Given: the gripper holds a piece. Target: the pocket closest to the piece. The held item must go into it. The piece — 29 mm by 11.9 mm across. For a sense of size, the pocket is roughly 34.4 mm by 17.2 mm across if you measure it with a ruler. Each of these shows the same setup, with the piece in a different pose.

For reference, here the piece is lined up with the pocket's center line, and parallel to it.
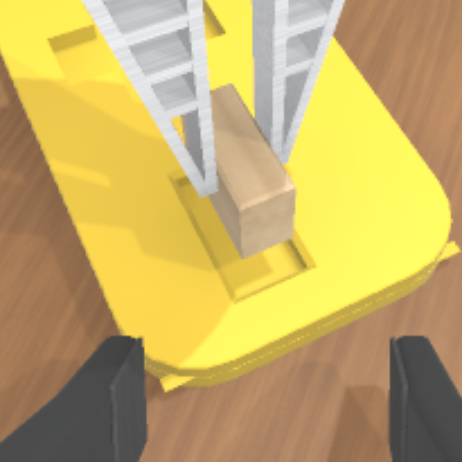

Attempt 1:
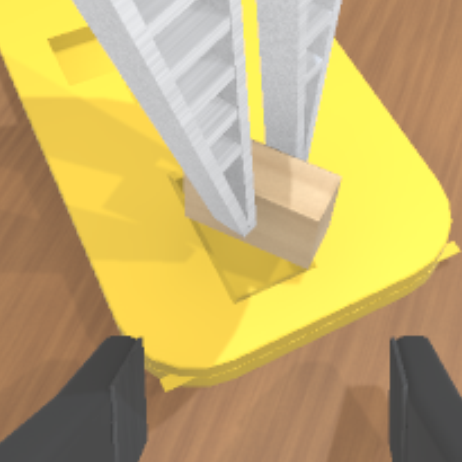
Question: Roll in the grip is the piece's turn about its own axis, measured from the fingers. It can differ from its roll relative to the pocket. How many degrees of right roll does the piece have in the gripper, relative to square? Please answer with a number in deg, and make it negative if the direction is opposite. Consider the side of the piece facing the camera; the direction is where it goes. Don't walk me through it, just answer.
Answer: +12
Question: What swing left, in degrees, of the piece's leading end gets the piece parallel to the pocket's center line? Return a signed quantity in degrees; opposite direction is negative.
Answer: -4
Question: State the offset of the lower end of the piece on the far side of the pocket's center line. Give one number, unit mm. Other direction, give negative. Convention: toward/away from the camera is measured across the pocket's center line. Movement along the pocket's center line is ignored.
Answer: -5.0
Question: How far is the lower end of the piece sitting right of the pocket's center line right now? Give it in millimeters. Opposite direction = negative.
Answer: +4.0
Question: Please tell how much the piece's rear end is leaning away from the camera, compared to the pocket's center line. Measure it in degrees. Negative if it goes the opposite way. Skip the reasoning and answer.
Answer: +1
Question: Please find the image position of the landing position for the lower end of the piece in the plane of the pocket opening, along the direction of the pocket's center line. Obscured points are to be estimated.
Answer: (257, 237)
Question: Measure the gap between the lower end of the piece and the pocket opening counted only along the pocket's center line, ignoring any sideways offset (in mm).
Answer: 6.0

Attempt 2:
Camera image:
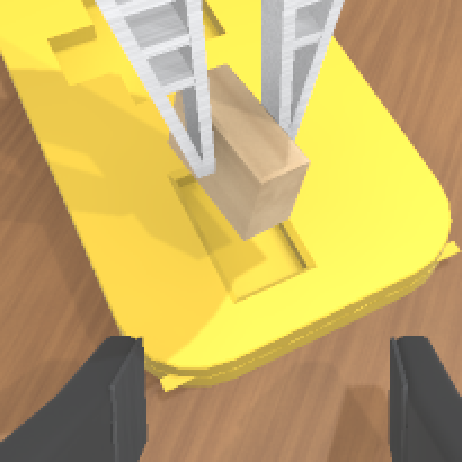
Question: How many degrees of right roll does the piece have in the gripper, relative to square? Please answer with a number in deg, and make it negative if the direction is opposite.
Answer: +9
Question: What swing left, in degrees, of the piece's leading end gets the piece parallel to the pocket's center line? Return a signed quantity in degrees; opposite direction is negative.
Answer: -11
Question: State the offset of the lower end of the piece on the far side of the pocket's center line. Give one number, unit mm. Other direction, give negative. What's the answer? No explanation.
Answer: +1.6
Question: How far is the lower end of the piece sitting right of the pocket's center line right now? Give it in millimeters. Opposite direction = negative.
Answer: -2.2
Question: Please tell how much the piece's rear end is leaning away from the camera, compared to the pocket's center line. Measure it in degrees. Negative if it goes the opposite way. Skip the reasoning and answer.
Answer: +4
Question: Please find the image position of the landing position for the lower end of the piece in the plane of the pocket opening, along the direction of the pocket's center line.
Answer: (229, 213)
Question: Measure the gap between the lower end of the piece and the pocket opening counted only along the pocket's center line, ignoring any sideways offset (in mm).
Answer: 12.6

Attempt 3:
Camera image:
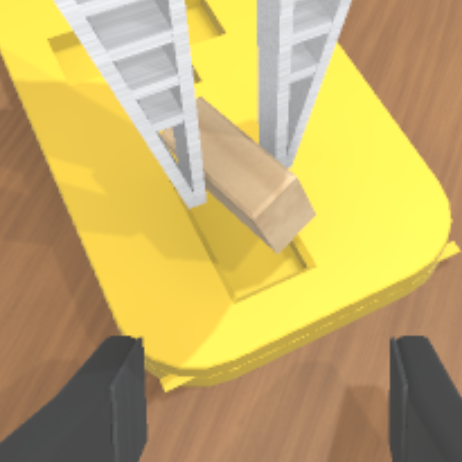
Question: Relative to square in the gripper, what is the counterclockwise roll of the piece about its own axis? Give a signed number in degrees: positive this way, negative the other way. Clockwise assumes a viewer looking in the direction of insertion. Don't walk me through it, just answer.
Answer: +17
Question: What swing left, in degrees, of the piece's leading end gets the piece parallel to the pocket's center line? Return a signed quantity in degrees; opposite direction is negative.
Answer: +15
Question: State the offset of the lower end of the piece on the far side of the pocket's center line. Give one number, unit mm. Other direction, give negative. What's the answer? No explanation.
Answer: +1.2
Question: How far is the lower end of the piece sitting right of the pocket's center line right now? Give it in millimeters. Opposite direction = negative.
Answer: +3.2
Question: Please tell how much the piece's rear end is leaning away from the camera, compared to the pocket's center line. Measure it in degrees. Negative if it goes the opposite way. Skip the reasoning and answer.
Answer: -8
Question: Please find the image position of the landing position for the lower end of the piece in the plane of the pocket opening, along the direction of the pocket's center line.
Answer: (253, 213)
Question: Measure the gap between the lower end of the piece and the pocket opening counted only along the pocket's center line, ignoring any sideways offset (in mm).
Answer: 7.5

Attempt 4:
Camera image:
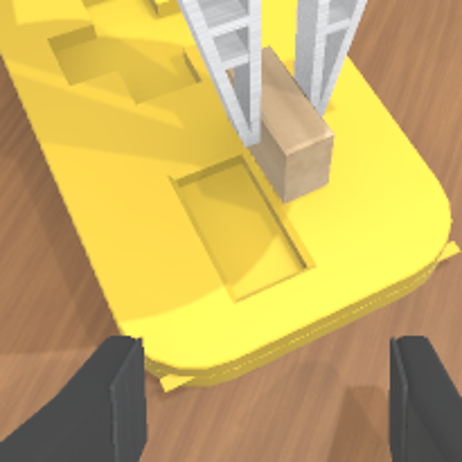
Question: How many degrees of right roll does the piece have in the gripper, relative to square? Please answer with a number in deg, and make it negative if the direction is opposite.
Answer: +2
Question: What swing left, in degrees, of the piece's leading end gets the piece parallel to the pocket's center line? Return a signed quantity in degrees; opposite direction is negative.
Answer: 0
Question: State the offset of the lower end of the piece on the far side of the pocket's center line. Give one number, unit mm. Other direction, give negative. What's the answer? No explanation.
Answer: +18.7
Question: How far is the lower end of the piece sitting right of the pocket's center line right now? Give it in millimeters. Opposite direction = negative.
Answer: +8.8
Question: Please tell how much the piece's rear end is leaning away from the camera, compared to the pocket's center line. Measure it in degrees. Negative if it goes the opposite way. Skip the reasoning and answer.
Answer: 0
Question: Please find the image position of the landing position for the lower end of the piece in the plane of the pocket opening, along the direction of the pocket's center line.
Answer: (276, 151)
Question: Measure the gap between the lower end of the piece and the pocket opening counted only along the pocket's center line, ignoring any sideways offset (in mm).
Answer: 0.2
